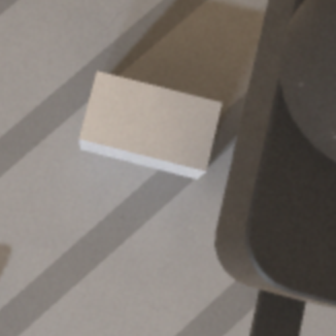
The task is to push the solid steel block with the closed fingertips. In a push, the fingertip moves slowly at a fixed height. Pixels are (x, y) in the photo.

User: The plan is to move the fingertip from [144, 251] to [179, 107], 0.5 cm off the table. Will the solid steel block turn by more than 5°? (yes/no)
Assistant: yes
